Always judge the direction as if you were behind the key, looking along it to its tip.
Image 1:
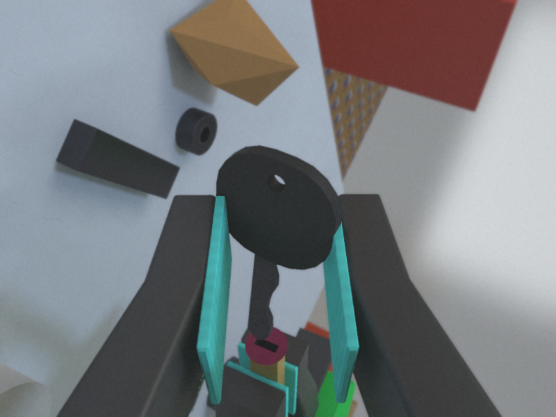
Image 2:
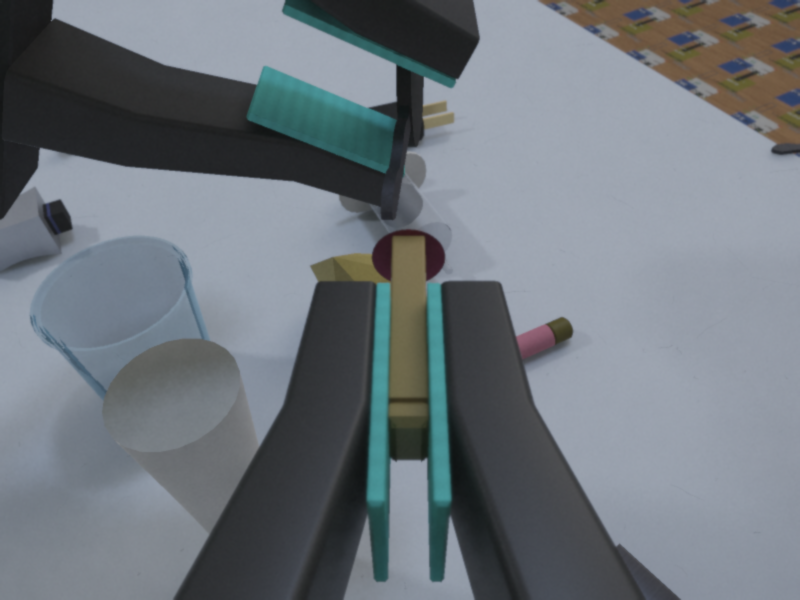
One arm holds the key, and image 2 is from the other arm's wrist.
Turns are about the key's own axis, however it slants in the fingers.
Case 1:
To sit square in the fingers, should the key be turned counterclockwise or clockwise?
counterclockwise

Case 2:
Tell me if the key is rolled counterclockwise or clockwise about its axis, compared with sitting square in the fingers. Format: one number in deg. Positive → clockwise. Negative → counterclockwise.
28
